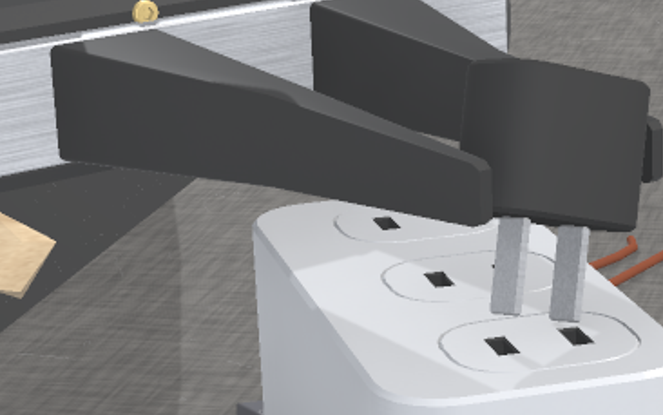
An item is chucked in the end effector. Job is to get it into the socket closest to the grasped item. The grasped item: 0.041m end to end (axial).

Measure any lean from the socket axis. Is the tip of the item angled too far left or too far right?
Too far left
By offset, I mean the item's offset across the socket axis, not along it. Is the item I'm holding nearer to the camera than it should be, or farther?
It's farther than it should be.
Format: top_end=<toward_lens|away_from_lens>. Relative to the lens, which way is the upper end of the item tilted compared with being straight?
top_end=away_from_lens
